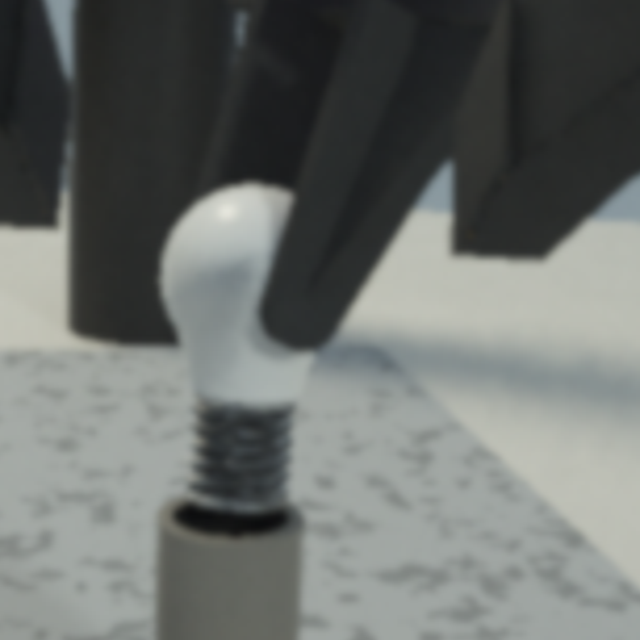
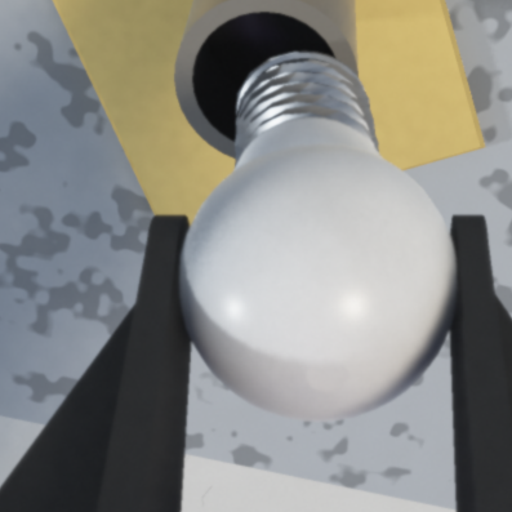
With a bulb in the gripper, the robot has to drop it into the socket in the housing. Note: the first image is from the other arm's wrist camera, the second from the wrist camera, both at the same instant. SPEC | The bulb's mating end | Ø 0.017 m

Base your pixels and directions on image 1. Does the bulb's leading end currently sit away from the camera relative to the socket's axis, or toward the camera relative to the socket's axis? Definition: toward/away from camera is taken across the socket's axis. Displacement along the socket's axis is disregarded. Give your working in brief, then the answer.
Image 1: leading end at (236, 498), socket at (230, 516)
Image 2: leading end at (302, 109), socket at (266, 83)
Let g be the gap along the axis, d the offset away from image 1's camera, and s the offset to the right in image 1
s ≈ 0.8 mm
In image 1 it looks 2.8 mm out along the axis: 0.93 g + 0.36 d = 2.8
In image 2 it looks 4.8 mm across the axis (right is positive): 0.95 d - 0.3 s = 4.8
Solving: g = 1.0 mm, d = 5.3 mm
Final answer: Away
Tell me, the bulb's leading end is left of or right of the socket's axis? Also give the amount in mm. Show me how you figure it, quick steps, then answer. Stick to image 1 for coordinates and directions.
Leading end at (236, 498), socket at (230, 516)
Gap along the axis ≈ 0.9 mm
Pushed straight in, it lands at (236, 504)
Its miss has a component of 5.1 px right
Scale that way ≈ 6.43 px/mm
Offset = 5.1 / 6.43 = 0.8 mm
Final answer: Right, 0.8 mm
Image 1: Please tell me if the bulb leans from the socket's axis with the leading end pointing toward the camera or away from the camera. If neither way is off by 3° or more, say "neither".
Toward
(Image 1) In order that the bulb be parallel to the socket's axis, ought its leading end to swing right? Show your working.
Leading end at (236, 498)
30 mm back along its center line: (250, 309)
If it were straight, that would be at (242, 312)
The difference has a component of 8.3 px right
At about 6.54 px/mm, that's 8.3 / 6.54 = 1.3 mm
Its back end leans asin(1.3 / 30) = 2° that way, so its leading end points left
Final answer: Yes
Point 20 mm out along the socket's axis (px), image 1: (234, 391)
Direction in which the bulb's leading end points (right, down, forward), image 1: [-0.07, 0.99, 0.15]
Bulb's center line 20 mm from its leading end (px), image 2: (311, 198)
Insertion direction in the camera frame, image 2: [-0.02, -0.55, 0.83]
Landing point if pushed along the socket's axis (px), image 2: (303, 105)
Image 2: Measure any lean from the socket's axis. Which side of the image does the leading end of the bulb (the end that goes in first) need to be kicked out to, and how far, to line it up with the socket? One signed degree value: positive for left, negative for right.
-4°
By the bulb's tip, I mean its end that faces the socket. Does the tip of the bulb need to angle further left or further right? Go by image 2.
Further right
